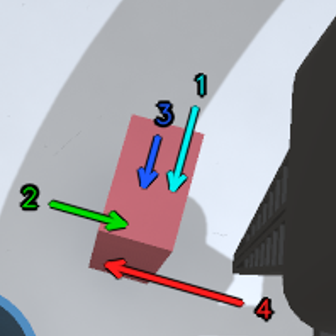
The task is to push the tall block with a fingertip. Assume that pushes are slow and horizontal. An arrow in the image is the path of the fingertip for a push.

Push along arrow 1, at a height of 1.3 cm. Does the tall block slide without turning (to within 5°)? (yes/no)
no
